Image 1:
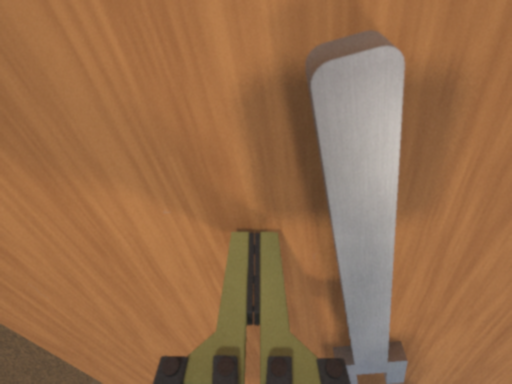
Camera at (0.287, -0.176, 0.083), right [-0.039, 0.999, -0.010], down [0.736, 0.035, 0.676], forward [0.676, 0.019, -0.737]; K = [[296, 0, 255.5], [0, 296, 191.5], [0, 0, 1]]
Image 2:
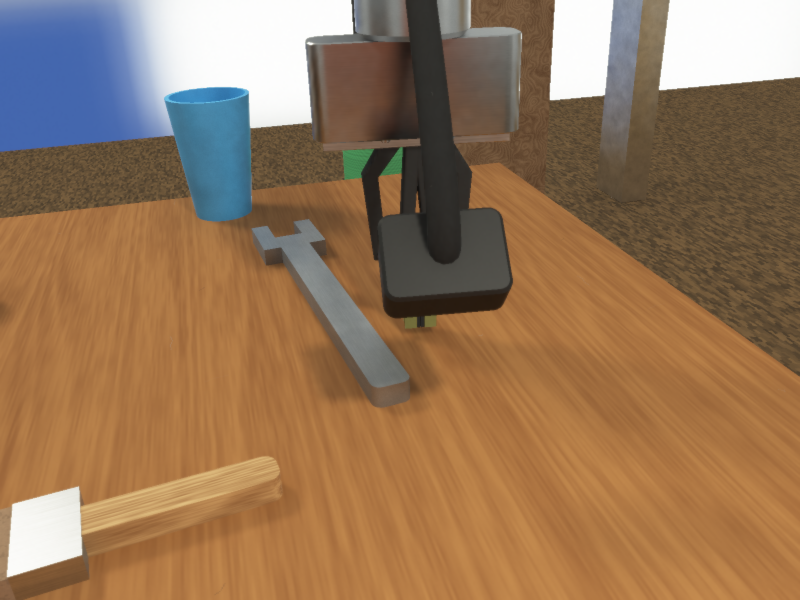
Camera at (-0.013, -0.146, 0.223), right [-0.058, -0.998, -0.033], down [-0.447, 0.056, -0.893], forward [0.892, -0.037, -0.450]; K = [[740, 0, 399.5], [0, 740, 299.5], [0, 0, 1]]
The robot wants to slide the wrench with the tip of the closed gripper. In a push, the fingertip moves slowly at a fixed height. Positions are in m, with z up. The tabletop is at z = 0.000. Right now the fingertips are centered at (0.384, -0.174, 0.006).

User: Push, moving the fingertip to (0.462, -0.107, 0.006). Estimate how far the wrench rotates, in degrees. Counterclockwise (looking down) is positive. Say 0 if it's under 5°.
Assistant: 0

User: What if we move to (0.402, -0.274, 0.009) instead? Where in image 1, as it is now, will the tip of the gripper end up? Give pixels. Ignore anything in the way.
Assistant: (26, 264)
